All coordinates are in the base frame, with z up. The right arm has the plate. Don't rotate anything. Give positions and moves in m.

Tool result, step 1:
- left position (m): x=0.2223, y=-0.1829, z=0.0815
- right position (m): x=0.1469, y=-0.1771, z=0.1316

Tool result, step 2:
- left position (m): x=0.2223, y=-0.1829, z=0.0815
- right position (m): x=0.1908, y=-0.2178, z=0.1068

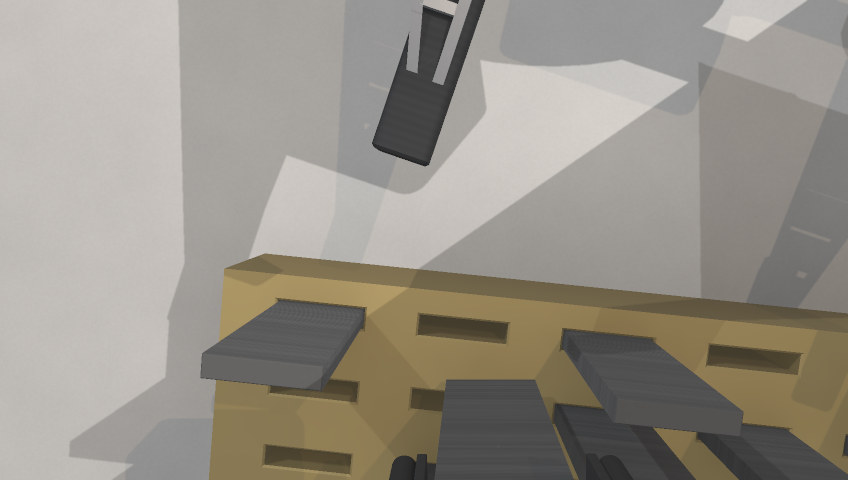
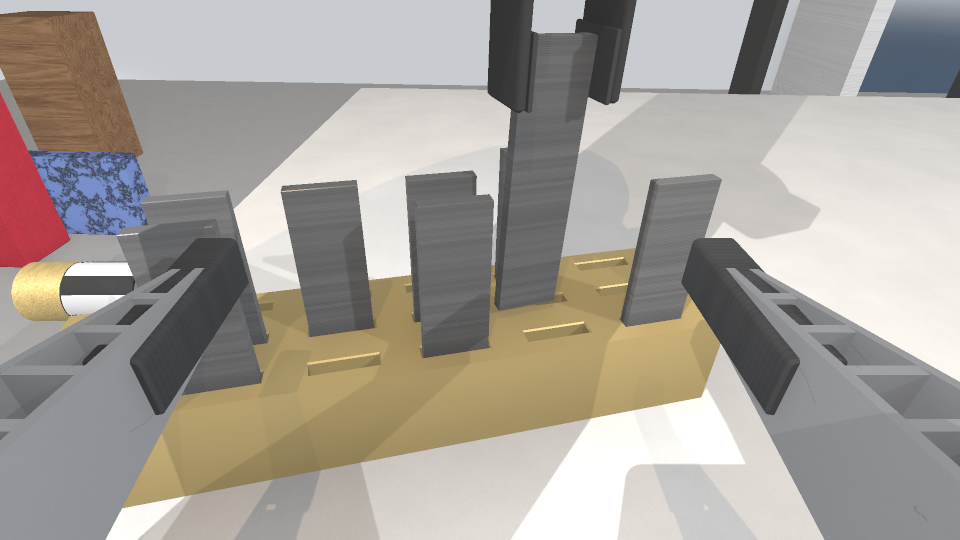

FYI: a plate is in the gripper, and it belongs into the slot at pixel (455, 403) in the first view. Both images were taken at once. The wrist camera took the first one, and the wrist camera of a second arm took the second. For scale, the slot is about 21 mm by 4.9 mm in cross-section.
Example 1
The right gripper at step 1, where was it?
x=0.1469, y=-0.1771, z=0.1316
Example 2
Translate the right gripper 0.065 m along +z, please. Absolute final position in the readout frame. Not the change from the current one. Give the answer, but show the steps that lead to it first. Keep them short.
Now at x=0.1908, y=-0.2178, z=0.1068
Move by x=0.0000, y=0.0000, z=0.0650
x: 0.1908 + 0.0000 = 0.1908
y: -0.2178 + 0.0000 = -0.2178
z: 0.1068 + 0.0650 = 0.1718
So: x=0.1908, y=-0.2178, z=0.1718
